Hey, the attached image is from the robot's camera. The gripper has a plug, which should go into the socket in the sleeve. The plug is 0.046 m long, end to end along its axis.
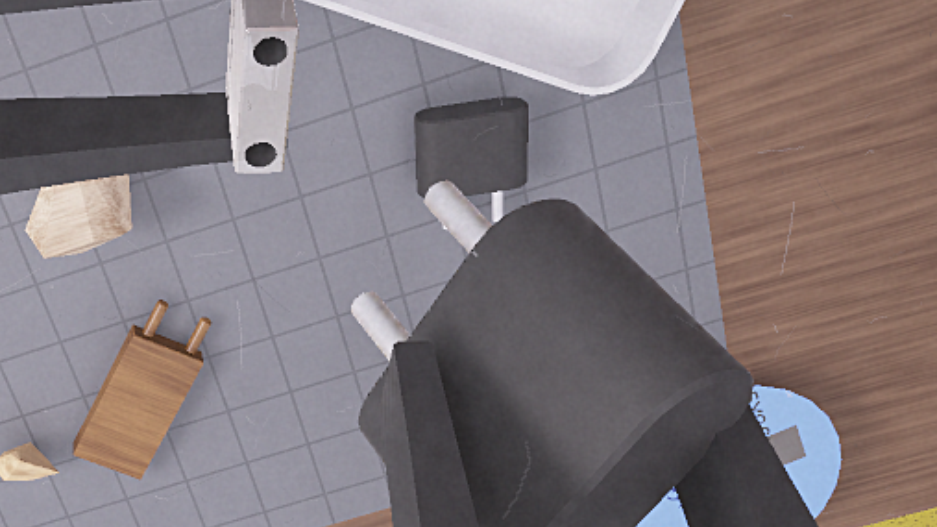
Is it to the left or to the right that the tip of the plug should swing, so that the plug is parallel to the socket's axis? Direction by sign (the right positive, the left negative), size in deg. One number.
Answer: 22.4

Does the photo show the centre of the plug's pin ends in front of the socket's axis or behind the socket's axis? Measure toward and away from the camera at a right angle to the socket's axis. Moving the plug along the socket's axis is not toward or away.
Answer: Behind

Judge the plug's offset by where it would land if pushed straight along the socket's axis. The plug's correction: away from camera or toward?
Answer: Toward the camera.

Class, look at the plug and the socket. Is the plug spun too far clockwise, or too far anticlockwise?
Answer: clockwise

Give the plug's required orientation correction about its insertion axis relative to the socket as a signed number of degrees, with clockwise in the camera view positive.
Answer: -26.9°

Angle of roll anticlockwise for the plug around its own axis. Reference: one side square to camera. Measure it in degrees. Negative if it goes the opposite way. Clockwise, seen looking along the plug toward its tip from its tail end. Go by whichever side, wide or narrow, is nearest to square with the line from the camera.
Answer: 27.8

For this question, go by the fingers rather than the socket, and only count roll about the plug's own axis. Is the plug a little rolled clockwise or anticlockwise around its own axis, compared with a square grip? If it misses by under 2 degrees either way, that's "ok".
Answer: Clockwise

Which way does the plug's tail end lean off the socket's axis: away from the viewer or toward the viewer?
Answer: Away
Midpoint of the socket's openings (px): [265, 105]
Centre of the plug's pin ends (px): [398, 248]
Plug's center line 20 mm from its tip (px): [484, 348]
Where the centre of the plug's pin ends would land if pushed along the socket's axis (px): [367, 111]
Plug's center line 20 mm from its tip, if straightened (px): [423, 358]
